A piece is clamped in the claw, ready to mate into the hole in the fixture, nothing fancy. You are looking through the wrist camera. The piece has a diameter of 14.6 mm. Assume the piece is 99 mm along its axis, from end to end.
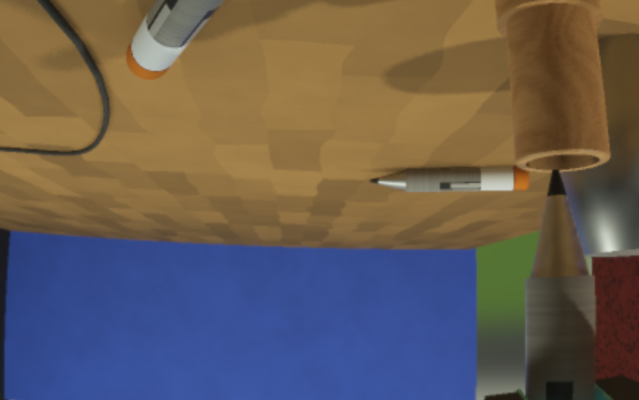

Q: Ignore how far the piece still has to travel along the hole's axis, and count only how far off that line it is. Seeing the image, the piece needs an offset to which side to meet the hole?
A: The right
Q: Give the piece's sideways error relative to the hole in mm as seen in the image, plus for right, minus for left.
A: -1.6 mm
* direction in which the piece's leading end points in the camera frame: [0.01, -0.97, 0.24]
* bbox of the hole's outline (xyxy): [525, 154, 599, 170]
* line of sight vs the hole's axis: 78°
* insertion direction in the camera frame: [0.01, -0.97, 0.25]
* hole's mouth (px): (562, 162)
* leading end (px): (555, 170)
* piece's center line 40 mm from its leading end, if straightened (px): (560, 360)
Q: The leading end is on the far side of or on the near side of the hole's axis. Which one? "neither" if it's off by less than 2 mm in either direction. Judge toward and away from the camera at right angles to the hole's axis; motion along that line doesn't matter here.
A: neither
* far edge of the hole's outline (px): (562, 169)
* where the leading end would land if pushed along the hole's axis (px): (555, 164)
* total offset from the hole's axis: 1.8 mm
